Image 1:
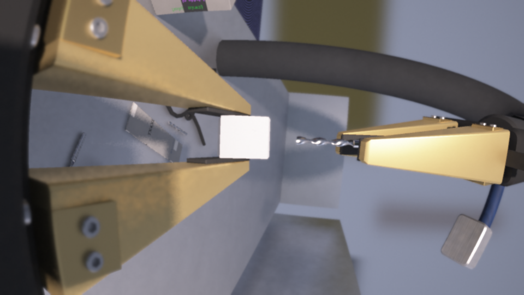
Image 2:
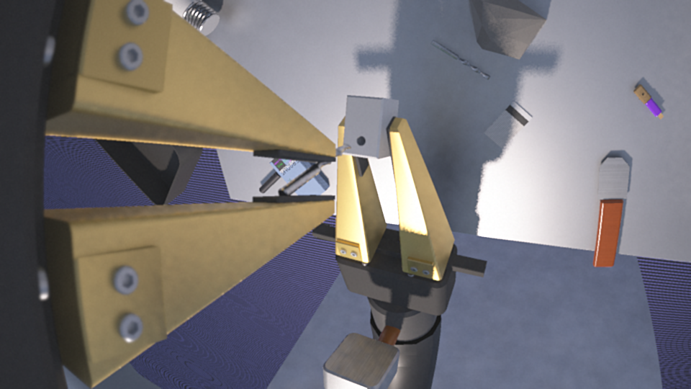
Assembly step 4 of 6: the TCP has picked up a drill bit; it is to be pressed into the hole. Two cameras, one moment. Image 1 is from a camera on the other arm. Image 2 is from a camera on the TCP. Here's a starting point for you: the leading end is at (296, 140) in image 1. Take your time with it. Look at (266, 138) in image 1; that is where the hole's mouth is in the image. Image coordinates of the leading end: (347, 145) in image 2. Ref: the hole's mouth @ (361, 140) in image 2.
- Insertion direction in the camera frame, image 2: [0.44, -0.17, 0.88]
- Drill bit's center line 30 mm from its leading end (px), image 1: (355, 143)
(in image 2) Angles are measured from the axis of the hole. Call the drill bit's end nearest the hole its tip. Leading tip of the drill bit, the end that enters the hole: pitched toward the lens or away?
Toward the lens
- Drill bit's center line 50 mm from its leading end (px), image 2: (284, 192)
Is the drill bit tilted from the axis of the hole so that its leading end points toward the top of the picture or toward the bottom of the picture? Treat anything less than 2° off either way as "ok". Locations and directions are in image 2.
Up
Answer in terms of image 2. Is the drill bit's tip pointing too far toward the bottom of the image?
No
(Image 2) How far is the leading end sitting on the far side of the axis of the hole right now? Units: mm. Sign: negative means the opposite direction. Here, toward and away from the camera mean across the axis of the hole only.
0
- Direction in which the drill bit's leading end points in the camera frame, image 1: [-1.00, -0.06, 0.06]
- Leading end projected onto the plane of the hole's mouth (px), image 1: (267, 139)
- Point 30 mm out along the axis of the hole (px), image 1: (323, 140)
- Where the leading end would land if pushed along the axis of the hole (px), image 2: (361, 144)
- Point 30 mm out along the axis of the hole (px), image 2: (330, 144)
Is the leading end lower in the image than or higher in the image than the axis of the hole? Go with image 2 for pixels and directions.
Lower
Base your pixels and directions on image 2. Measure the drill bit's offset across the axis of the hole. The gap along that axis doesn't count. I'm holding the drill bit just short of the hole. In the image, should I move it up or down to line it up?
up
